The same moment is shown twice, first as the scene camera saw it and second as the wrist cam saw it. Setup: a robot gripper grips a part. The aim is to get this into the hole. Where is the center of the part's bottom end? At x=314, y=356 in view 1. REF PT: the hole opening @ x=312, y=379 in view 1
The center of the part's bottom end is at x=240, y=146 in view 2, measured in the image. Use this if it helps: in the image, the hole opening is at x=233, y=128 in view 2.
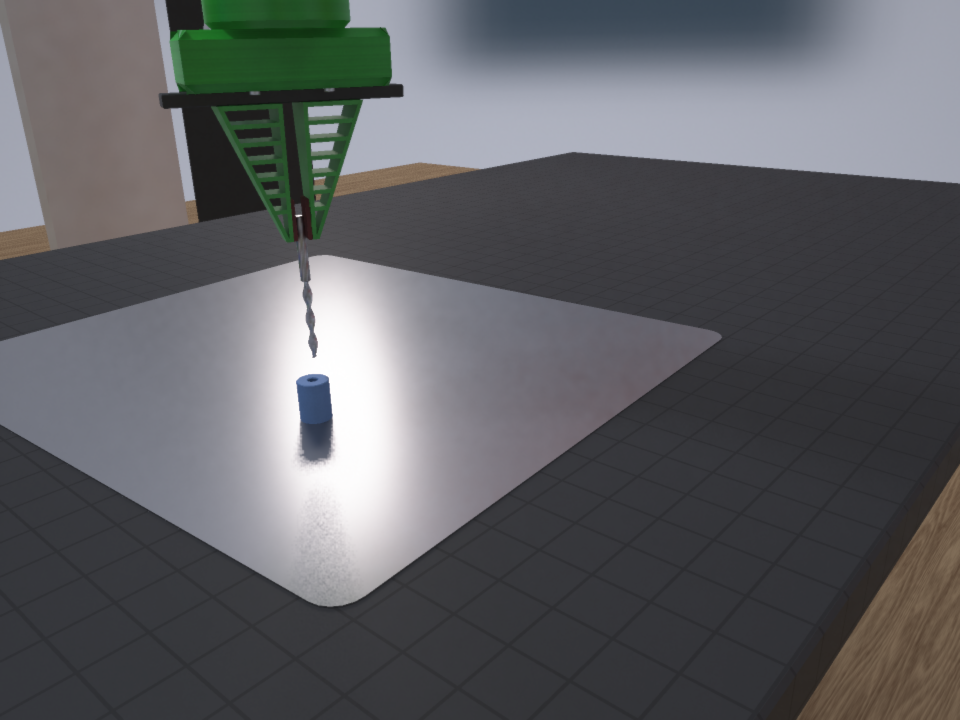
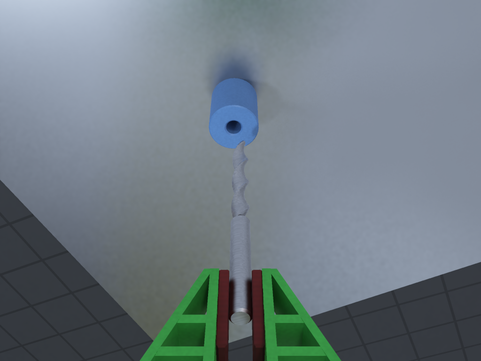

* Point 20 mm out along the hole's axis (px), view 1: x=308, y=344
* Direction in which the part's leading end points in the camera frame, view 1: [0.04, 0.94, 0.32]
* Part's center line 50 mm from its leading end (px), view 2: x=240, y=244
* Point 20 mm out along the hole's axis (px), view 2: x=233, y=159
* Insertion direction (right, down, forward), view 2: [0.00, -0.58, 0.81]
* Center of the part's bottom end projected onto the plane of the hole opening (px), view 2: x=240, y=127
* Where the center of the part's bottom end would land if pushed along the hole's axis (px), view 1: x=316, y=378
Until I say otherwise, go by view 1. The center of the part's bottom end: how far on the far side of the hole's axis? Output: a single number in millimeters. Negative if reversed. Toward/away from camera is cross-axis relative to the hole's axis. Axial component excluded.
0.7
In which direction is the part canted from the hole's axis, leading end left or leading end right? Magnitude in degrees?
Right, 1°
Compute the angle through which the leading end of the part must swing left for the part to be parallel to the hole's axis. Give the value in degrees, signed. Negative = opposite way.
1
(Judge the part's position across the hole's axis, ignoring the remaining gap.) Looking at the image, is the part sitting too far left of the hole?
No
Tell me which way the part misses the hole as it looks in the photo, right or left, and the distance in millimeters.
Right, 2.3 millimeters
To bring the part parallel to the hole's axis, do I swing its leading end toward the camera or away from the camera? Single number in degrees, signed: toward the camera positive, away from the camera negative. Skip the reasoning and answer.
-3
